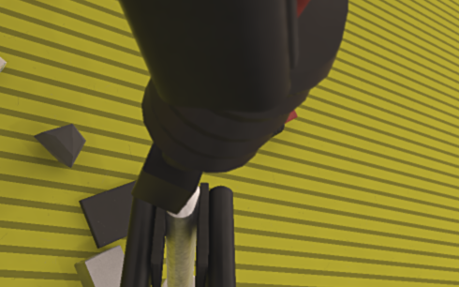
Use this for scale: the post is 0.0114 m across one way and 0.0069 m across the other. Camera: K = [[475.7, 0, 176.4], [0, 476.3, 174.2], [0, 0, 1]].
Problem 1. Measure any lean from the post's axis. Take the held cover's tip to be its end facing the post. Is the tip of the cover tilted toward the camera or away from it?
away
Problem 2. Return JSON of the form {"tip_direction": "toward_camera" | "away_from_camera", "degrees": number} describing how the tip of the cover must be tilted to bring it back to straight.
{"tip_direction": "toward_camera", "degrees": 13}
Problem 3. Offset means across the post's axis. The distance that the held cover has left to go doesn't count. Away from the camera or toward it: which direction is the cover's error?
Toward the camera.
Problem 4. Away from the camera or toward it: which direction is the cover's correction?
Away from the camera.
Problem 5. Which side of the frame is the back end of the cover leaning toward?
Right
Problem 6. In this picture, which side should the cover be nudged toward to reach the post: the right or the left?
It should be nudged toward the right.
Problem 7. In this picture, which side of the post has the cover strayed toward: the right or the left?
It has strayed toward the left.
